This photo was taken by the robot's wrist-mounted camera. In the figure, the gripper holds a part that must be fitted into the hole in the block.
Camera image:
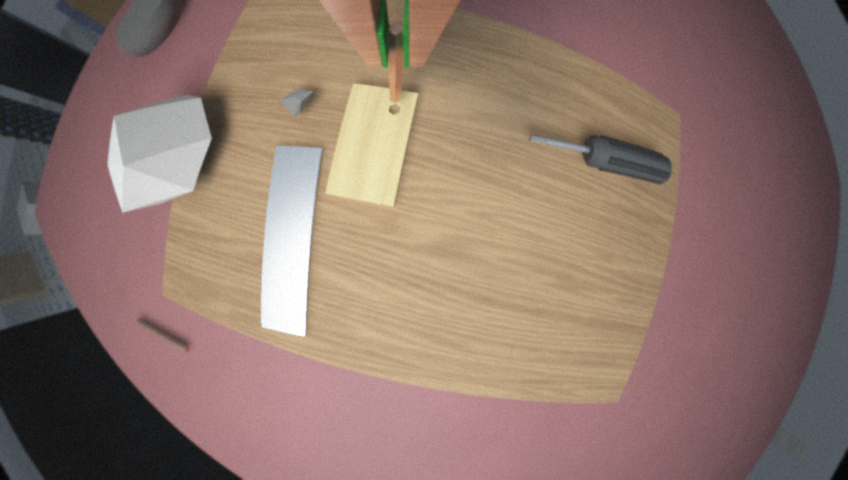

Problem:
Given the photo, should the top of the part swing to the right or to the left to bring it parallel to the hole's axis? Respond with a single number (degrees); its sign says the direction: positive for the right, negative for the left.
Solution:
-3
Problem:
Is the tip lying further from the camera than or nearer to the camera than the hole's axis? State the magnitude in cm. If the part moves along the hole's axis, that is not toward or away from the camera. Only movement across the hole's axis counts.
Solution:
0.31 cm further
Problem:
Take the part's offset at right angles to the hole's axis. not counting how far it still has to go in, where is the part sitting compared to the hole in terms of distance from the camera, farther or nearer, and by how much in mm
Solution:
farther, 3.1 mm
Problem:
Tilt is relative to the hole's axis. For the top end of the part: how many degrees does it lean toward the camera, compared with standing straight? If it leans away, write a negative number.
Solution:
-2°
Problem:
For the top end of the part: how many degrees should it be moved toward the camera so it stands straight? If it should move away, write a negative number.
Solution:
+2°
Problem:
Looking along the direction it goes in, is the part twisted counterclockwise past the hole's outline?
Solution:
Yes.
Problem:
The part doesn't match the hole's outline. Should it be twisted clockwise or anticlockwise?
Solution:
clockwise
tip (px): (395, 98)
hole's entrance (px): (394, 109)
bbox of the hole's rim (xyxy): [388, 103, 400, 114]
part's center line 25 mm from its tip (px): (395, 73)
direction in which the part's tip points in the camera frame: [-0.08, -0.01, 1.00]
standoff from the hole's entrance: 0.72 cm
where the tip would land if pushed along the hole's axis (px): (395, 103)
